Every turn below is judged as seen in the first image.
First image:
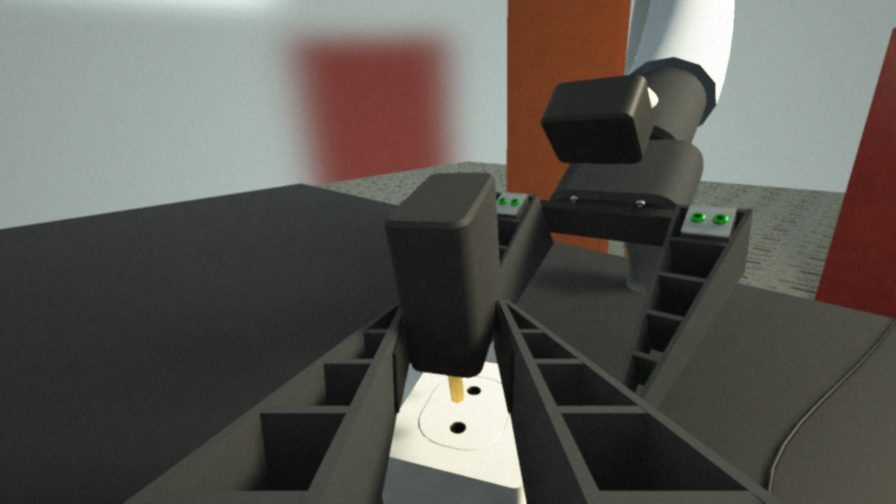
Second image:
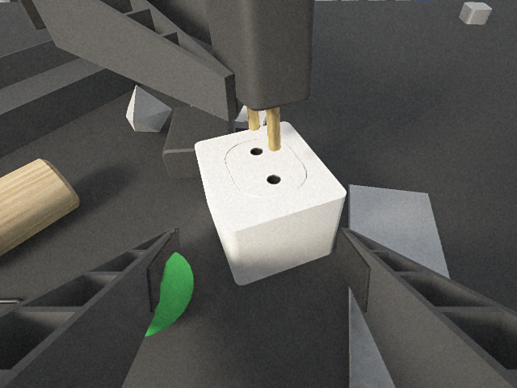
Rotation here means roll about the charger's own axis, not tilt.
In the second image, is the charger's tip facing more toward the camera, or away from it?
Away
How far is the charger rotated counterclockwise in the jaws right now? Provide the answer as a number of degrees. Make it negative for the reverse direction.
-16
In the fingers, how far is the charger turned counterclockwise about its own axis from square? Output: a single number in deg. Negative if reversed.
-16
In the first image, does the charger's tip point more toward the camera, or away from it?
Away
